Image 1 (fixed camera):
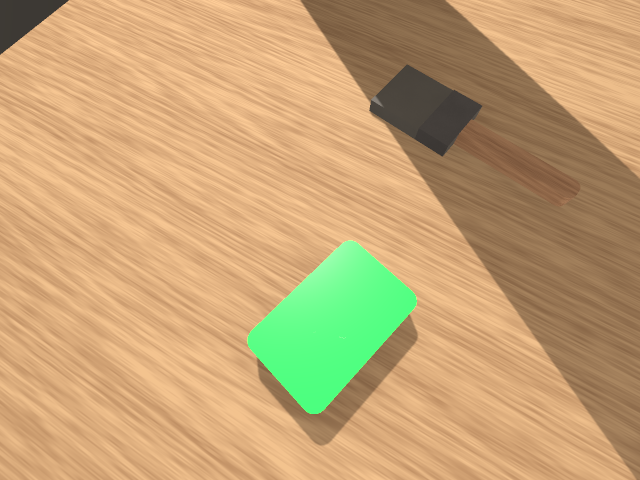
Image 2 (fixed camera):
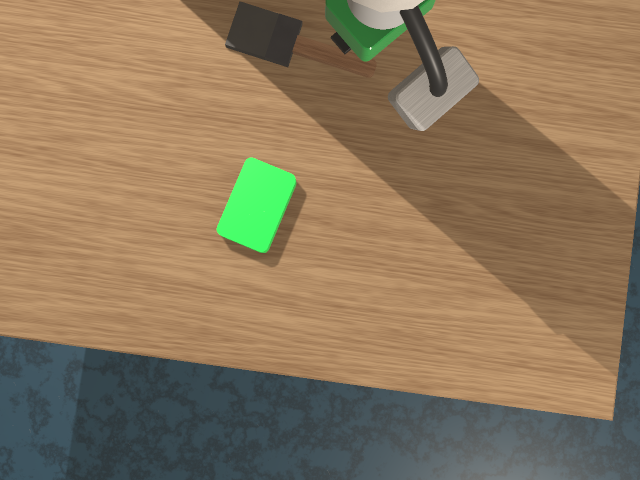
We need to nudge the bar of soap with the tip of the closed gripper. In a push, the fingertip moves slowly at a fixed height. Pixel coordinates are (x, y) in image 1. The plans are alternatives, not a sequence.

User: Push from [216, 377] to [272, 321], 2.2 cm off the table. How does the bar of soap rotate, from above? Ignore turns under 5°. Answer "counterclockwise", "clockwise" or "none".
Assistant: clockwise

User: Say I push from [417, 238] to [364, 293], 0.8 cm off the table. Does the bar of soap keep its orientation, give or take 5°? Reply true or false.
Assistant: true

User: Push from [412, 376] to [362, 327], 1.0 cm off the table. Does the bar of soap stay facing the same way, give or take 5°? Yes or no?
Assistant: No

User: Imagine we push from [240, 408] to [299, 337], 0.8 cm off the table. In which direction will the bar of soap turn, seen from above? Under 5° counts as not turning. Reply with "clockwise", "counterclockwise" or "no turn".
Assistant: clockwise

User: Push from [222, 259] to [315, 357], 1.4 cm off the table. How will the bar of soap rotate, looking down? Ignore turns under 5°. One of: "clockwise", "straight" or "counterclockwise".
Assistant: counterclockwise

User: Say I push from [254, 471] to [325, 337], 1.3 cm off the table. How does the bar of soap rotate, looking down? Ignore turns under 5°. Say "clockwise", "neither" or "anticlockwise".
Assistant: neither

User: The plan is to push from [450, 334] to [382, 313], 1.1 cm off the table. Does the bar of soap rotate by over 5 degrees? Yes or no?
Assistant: Yes

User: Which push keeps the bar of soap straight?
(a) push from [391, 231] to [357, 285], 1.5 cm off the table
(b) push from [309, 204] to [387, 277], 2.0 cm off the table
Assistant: (a)

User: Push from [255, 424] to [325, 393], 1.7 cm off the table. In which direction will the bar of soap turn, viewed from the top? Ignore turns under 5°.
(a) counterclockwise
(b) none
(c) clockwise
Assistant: a

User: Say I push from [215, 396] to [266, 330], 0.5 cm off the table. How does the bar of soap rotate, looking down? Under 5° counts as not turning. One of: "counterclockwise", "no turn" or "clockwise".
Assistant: clockwise

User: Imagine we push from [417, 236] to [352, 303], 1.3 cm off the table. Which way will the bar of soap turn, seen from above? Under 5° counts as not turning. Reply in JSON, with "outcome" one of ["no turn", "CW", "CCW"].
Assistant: {"outcome": "no turn"}

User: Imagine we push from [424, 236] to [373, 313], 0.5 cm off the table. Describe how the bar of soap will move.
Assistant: It slides, and turns clockwise by about 15° (seen from above).

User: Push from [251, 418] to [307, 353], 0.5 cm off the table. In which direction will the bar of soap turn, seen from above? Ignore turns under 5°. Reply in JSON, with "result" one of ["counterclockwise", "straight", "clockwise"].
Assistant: {"result": "straight"}
